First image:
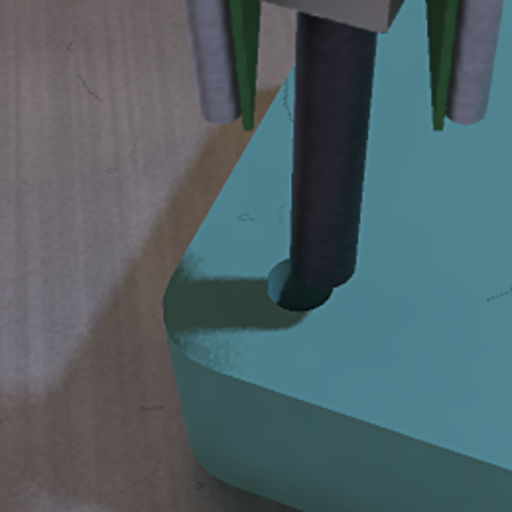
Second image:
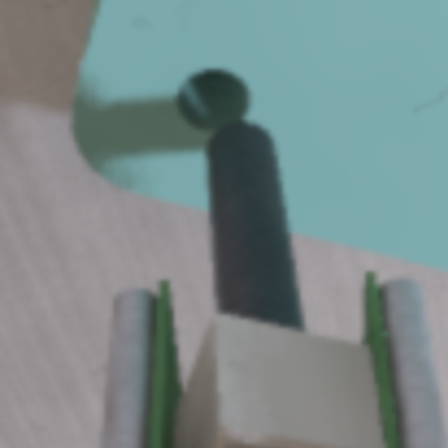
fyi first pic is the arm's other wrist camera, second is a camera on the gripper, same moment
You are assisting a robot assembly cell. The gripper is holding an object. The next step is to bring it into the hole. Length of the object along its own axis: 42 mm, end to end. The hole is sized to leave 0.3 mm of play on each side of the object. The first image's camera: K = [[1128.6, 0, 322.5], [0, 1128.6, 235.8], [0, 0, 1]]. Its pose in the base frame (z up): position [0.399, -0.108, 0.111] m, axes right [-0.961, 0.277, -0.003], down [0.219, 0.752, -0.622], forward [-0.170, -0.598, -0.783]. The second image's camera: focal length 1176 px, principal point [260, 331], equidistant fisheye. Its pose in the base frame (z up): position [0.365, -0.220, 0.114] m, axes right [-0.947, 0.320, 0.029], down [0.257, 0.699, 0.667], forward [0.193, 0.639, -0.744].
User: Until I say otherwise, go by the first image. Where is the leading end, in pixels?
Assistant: [322, 263]
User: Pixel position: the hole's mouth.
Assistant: [300, 283]
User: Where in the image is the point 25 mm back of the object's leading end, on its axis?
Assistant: [336, 45]
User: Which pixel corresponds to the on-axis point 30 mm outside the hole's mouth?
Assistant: [292, 50]
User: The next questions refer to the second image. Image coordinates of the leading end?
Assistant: [240, 152]
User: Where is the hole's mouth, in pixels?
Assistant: [213, 100]
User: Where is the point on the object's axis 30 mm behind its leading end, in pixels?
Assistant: [266, 377]
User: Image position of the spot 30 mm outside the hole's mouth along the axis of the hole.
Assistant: [212, 322]
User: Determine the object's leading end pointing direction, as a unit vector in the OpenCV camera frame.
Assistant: [-0.07, -0.61, 0.79]
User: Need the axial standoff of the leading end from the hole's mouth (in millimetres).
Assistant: 6 mm
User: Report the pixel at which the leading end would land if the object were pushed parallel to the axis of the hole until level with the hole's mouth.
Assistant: [239, 117]
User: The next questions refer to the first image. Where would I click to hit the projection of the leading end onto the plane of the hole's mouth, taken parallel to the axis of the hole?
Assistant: [322, 300]
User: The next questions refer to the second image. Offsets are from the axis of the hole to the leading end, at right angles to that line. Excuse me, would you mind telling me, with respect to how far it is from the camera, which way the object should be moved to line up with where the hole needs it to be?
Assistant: Nearer the camera
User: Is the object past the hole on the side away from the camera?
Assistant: Yes
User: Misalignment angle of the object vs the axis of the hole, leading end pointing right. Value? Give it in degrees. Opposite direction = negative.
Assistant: -2
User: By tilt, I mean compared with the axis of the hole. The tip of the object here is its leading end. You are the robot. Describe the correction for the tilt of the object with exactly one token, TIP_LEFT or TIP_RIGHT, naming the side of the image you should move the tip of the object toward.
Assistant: TIP_RIGHT
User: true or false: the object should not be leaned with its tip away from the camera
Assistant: true
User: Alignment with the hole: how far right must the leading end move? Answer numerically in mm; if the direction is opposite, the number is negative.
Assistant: -2
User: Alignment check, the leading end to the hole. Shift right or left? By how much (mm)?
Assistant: left, 2 mm
